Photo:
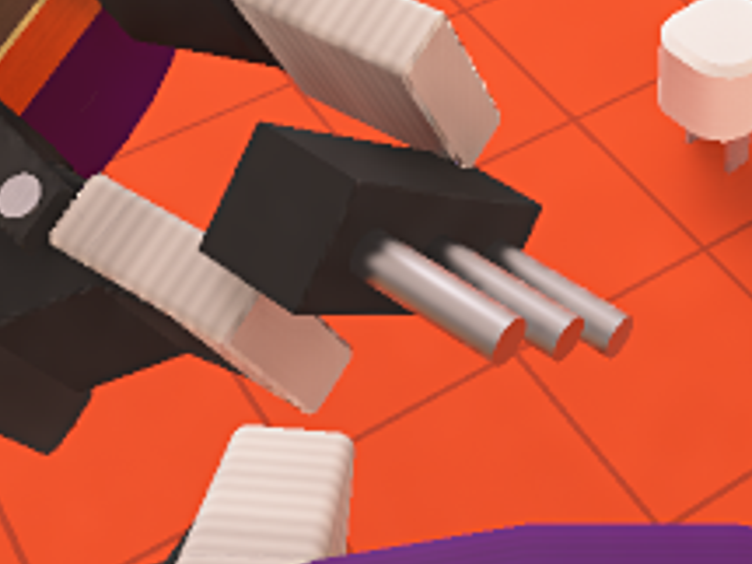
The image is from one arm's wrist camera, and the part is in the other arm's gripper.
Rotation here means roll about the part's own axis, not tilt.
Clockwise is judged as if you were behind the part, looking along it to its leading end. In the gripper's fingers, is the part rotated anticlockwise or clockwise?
clockwise

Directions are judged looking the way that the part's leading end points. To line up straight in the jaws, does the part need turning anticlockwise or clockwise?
anticlockwise

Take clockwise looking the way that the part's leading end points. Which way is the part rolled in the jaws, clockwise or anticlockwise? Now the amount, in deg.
22° clockwise
